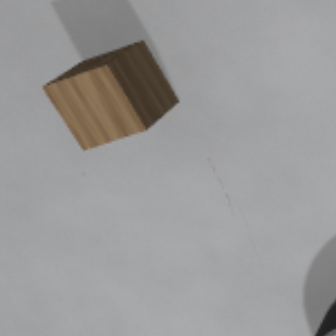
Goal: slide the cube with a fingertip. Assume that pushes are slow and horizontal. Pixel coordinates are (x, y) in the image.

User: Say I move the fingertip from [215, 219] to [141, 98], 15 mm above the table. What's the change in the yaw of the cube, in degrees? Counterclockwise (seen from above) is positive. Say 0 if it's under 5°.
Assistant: 40

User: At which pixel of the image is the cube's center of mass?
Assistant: [113, 94]

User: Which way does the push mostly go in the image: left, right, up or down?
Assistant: up
